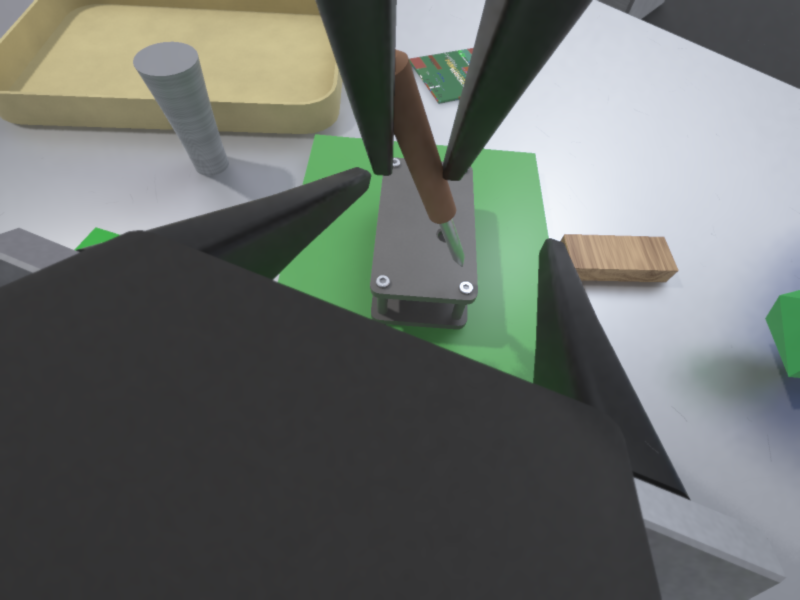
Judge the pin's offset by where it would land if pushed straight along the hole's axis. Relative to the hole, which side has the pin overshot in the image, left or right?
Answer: Right
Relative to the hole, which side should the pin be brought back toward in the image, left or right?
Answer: Left
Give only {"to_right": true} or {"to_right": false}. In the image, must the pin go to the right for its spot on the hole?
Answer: {"to_right": false}
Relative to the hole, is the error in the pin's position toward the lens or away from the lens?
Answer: Toward the lens
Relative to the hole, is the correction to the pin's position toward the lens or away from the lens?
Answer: Away from the lens
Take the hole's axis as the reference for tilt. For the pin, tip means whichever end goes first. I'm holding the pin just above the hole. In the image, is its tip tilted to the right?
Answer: Yes
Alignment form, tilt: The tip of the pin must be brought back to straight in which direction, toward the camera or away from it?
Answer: The tip must be brought back 8° toward the camera.
